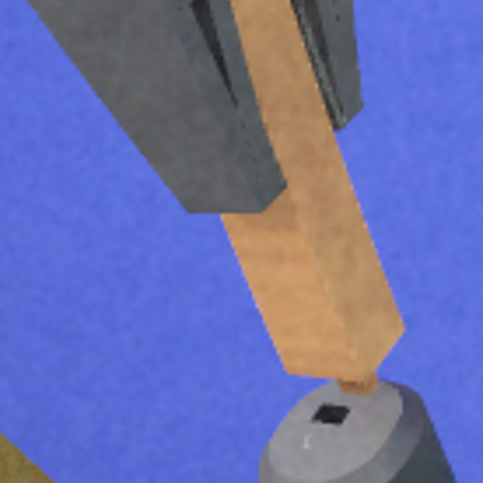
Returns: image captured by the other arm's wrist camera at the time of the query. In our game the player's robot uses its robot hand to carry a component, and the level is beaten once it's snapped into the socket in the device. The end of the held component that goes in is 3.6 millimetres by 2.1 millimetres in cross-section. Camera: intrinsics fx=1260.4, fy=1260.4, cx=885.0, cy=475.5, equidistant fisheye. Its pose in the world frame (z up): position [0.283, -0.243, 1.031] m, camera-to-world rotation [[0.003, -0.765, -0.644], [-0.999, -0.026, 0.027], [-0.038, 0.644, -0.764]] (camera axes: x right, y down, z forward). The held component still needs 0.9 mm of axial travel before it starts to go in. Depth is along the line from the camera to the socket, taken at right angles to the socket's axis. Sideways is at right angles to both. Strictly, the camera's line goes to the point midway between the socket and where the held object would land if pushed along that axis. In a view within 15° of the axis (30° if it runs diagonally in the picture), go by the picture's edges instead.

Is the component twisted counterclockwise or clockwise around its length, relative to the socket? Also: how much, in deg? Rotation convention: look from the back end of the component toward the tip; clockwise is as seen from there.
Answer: Hard to tell from this view: probably between 21° clockwise and 18° counterclockwise. A closer look or another angle would help.
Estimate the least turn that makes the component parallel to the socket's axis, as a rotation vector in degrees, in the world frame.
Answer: [0, -1, 0]
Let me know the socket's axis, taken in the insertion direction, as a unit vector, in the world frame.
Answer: [-0.99, -0.05, -0.12]
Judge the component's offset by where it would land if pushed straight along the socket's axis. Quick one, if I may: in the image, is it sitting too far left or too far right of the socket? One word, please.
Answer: right
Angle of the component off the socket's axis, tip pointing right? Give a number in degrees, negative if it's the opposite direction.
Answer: -1
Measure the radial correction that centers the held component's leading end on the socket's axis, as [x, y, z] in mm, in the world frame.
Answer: [-0.5, 2.8, 2.8]
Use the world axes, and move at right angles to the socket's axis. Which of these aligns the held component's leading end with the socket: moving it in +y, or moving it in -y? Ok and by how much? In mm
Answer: +y, 3 mm
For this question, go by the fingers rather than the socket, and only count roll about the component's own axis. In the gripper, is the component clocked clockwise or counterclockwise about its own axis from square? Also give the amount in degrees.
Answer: Unclear from this view: probably between 10° clockwise and 30° counterclockwise. I'd look again from closer, or from another side.
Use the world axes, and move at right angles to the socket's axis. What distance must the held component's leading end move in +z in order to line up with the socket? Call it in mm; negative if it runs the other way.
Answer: 3
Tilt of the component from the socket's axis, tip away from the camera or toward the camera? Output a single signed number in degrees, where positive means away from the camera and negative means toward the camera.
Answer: -1
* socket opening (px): x=331, y=414
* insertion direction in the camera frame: [0.05, 0.69, 0.73]
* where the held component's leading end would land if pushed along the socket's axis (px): x=363, y=393
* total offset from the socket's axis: 4 mm
